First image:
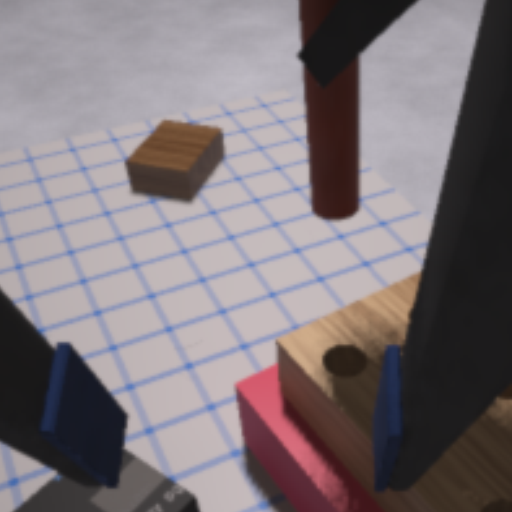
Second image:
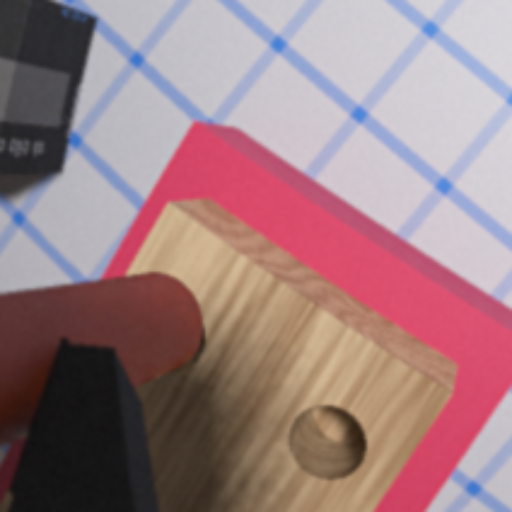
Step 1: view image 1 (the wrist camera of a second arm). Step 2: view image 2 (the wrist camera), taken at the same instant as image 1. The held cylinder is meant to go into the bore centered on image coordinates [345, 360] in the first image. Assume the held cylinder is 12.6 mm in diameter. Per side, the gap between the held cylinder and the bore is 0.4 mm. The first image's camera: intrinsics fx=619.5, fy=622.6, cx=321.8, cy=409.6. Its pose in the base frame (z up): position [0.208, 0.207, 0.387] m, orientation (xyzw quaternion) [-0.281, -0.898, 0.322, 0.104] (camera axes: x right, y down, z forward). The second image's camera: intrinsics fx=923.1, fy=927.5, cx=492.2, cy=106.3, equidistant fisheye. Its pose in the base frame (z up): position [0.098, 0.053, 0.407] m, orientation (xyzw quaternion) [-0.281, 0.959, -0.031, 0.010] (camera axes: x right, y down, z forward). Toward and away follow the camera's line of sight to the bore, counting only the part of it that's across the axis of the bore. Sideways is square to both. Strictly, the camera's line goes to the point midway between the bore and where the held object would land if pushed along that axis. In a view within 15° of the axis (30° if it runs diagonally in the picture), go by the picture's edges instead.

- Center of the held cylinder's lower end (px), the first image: [335, 207]
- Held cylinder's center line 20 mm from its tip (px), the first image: [333, 130]
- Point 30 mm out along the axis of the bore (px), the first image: [349, 278]
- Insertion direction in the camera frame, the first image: [-0.01, 0.64, 0.77]
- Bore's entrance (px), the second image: [168, 333]
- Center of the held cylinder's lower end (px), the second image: [156, 322]
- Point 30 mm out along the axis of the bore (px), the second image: [98, 369]
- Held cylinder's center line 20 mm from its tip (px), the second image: [90, 341]
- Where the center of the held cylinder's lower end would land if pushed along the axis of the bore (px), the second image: [241, 283]
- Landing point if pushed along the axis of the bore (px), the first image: [332, 323]
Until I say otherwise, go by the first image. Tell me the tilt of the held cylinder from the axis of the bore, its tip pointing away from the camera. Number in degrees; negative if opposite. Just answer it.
-0.9
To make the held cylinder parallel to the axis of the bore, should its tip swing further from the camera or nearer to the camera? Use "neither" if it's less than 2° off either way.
neither
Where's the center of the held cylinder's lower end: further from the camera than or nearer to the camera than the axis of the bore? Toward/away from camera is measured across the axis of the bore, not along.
Further
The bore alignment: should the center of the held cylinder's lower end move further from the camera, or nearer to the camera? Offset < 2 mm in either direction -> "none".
Nearer
